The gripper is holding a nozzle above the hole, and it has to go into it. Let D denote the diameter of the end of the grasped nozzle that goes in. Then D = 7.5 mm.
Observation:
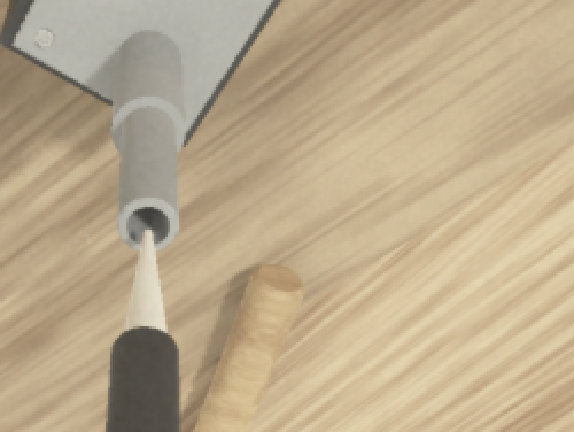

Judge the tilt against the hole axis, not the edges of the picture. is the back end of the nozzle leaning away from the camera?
no
